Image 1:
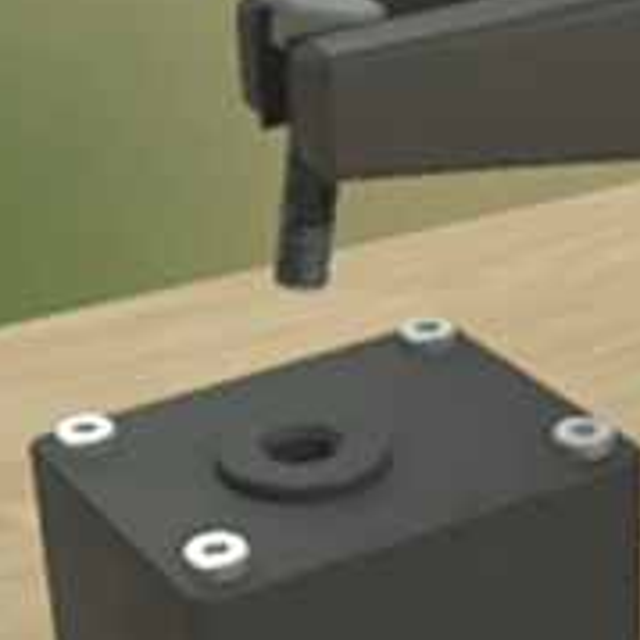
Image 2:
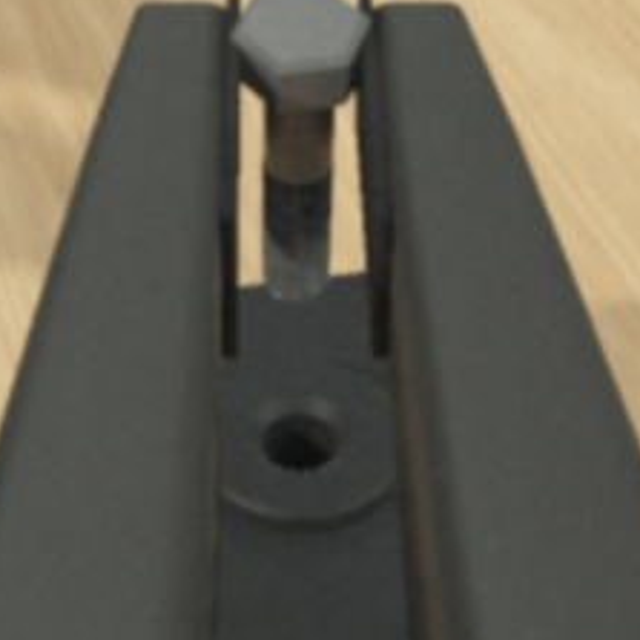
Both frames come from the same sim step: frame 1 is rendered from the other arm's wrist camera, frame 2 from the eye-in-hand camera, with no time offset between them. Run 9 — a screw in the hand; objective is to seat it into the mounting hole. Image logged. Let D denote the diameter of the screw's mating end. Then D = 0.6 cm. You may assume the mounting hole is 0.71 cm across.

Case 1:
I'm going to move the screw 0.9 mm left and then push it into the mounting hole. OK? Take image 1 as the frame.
Not yet. Tilt the screw's tail end 9° left and 3° toward the camera, pivoting on its leading end. Then make that move, and push it straight in.
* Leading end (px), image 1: x=300, y=281
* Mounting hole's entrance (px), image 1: x=302, y=443
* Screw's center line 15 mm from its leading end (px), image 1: x=315, y=140
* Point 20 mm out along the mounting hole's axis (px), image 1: x=290, y=270
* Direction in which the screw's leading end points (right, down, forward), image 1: [-0.10, 0.89, 0.44]
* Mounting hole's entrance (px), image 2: x=299, y=432
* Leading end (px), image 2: x=295, y=275
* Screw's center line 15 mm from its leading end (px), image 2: x=298, y=152
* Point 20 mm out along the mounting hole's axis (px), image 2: x=302, y=257
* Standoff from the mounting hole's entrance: 18.8 mm
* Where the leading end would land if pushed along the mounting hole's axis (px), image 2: x=293, y=439
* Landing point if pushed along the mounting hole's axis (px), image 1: x=310, y=443
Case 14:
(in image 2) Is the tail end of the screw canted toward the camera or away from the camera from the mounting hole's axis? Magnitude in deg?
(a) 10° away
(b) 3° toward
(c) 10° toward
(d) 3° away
c
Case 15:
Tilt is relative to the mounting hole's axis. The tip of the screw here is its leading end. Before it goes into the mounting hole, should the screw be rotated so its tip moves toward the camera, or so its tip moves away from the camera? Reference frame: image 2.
It should be rotated so its tip moves toward the camera.
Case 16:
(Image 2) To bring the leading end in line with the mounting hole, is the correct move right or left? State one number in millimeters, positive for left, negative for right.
-0.5
